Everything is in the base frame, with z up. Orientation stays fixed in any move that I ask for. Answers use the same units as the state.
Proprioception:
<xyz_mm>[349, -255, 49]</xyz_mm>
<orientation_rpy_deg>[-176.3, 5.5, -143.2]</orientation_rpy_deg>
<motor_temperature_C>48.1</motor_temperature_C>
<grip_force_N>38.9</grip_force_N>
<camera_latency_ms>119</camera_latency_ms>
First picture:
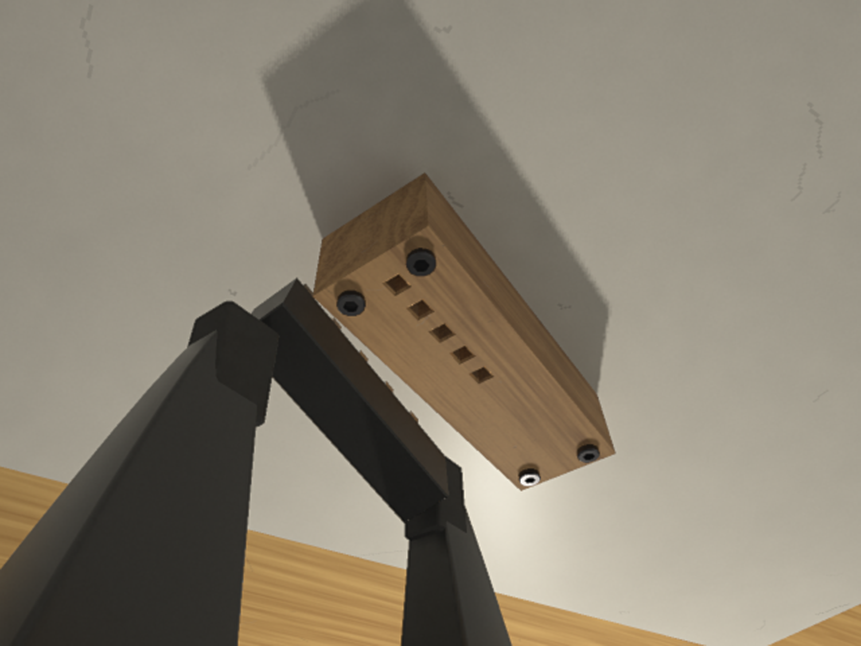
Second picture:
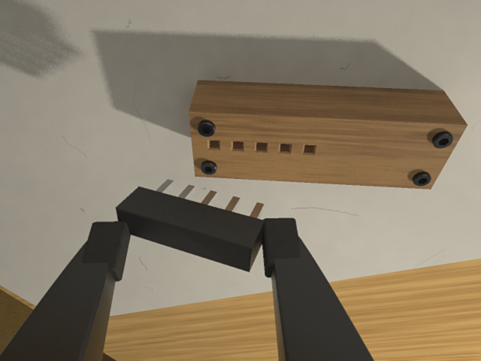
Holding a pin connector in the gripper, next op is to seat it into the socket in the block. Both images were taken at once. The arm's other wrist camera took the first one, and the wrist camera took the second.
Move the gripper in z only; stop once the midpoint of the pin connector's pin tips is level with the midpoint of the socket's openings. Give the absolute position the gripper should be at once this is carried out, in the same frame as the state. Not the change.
[349, -255, 35]
